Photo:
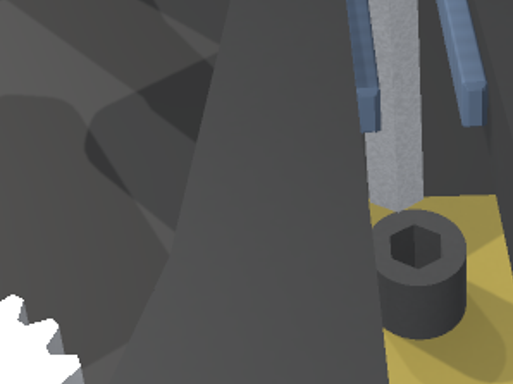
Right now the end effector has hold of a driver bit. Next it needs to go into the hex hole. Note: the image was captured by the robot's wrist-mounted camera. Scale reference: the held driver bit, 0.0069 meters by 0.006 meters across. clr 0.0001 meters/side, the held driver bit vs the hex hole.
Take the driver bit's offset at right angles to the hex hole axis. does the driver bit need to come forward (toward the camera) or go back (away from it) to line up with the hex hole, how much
back, 6.5 mm
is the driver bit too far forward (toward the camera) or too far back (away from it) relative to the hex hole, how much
too far forward, 6.5 mm
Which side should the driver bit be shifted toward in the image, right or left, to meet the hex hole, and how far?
Right, 2.3 mm
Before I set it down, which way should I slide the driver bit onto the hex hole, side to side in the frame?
Right
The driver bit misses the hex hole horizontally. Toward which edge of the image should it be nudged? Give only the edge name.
right
